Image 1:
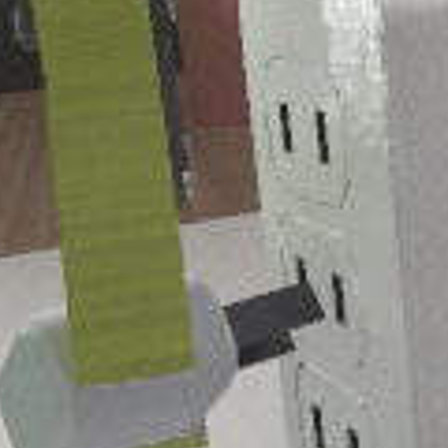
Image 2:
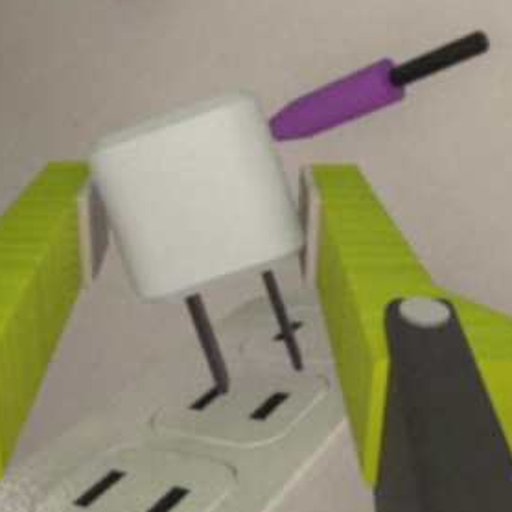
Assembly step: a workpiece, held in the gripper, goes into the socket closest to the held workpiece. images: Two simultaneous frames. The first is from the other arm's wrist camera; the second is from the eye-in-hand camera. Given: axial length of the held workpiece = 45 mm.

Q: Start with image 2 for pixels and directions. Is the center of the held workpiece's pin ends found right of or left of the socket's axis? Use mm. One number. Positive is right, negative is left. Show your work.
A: Tip at (261,376), socket at (238,401)
Gap along the axis ≈ 2.4 mm
Pushed straight in, it lands at (265,389)
Its miss has a component of 29.5 px right
Scale that way ≈ 6.14 px/mm
Offset = 29.5 / 6.14 = 4.8 mm
Final answer: 4.8
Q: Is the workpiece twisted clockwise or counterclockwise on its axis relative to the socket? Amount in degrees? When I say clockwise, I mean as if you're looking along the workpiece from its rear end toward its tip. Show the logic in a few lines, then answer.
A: Across its tip, its midline runs from (221,389) to (303,363)
Matched to the socket, that would run from (230,376) to (296,375)
So it's rolled about 37° counterclockwise
Final answer: 37° counterclockwise
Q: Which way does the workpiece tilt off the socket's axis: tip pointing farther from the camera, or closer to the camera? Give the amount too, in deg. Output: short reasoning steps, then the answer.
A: If it were straight, the workpiece would be seen about 65° from end-on
It's seen about 70° from end-on
Its rear end leans 70 - 65 = 5° farther from the camera, so its tip points closer to the camera
Final answer: 5° closer
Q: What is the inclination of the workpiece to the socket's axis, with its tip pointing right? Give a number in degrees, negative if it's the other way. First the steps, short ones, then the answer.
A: Tip at (261,376)
30 mm back along its center line: (200,204)
If it were straight, that would be at (215,202)
The difference has a component of 13.9 px left
At about 6.33 px/mm, that's 13.9 / 6.33 = 2.2 mm
Its rear end leans asin(2.2 / 30) = 4° that way, so its tip points right
Final answer: 4
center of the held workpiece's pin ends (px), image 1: (302,316)
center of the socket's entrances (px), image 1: (320,290)
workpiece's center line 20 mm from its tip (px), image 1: (187,352)
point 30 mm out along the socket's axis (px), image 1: (133,337)
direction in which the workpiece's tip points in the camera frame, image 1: [0.81, -0.19, 0.55]
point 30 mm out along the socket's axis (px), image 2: (189,226)
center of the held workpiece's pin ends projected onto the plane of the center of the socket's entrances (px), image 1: (315,313)
